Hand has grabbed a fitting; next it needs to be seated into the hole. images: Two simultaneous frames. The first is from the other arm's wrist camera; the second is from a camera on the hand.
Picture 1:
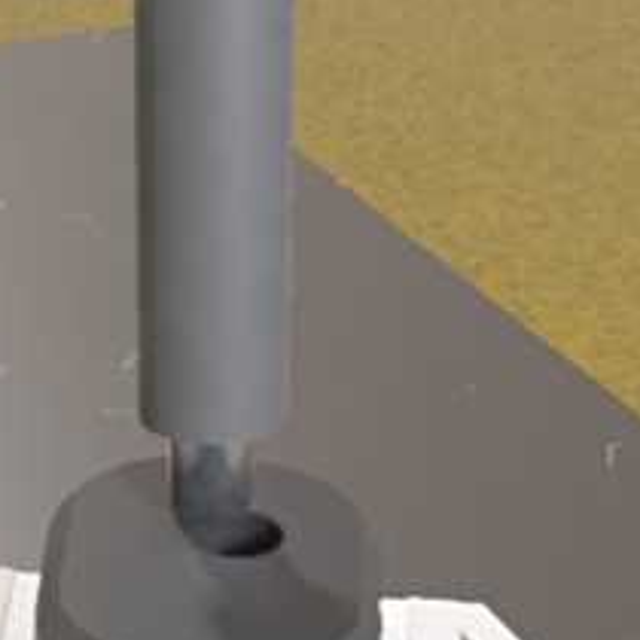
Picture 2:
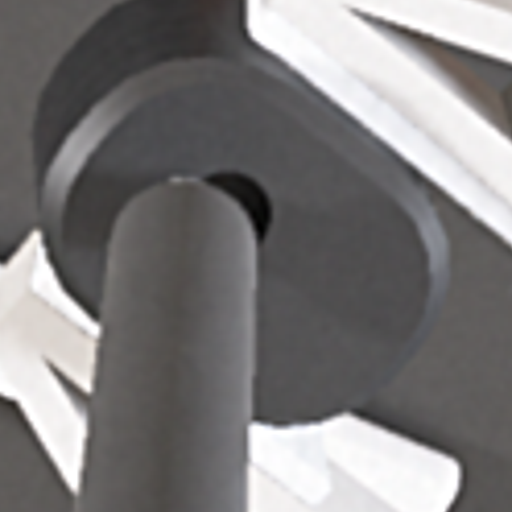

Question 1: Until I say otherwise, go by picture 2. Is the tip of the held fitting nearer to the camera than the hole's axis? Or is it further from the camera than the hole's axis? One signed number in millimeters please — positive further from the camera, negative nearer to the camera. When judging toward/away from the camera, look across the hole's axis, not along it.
-1
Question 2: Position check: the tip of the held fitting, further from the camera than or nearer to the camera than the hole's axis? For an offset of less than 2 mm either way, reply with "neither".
neither
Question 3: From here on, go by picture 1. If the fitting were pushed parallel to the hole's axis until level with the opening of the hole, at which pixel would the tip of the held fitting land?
(212, 513)
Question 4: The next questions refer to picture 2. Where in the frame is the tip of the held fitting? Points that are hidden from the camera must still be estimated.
(185, 215)
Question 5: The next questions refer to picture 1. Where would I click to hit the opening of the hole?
(236, 533)
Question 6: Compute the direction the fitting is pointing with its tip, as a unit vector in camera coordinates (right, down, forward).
[-0.02, 0.92, 0.40]
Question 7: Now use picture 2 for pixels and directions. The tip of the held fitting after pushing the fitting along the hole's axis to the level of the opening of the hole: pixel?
(185, 212)
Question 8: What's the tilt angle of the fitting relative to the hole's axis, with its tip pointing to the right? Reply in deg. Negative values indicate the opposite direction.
5.3
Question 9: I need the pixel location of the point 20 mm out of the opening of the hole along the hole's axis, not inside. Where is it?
(256, 344)
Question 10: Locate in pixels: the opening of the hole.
(226, 214)
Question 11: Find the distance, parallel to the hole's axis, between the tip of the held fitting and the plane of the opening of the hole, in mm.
0 mm
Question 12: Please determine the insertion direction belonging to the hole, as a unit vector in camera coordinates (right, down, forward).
[-0.07, -0.34, 0.94]
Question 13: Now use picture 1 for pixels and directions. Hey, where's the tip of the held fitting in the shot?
(212, 507)
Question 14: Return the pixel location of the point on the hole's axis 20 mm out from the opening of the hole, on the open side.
(263, 187)
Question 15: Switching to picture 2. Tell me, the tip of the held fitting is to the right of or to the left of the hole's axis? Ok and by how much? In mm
left, 2 mm
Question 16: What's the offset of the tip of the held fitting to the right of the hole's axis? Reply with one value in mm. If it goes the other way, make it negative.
-2
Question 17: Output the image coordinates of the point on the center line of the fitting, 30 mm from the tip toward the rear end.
(168, 424)
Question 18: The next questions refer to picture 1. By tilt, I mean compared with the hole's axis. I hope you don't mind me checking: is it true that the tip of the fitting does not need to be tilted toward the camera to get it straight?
Yes
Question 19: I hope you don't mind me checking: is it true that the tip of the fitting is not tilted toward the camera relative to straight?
No
